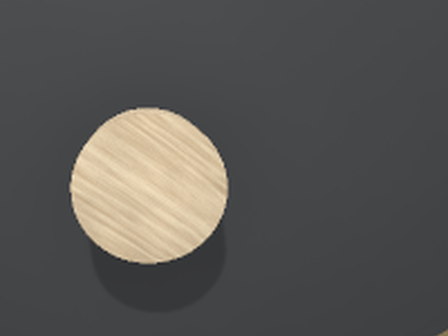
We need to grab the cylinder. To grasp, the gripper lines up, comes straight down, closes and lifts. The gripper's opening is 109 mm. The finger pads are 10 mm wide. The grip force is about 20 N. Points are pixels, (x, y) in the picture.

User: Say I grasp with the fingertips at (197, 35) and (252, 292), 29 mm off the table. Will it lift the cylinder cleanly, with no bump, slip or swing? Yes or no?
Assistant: No
